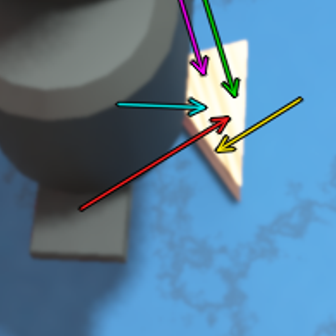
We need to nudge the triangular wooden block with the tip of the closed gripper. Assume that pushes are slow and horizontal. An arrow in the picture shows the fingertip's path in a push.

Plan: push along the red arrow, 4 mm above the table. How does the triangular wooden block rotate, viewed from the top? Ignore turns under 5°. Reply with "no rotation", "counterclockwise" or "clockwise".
counterclockwise
